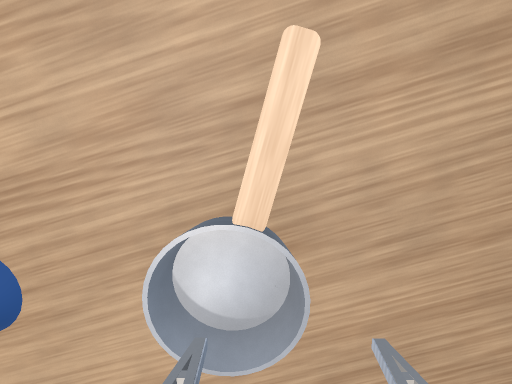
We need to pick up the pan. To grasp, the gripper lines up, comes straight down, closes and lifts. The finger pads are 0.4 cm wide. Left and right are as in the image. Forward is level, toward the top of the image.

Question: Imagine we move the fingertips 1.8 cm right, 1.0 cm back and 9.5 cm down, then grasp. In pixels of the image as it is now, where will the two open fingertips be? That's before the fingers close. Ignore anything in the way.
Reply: [257, 262] and [350, 262]

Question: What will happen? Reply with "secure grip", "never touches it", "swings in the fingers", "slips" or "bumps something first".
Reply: swings in the fingers
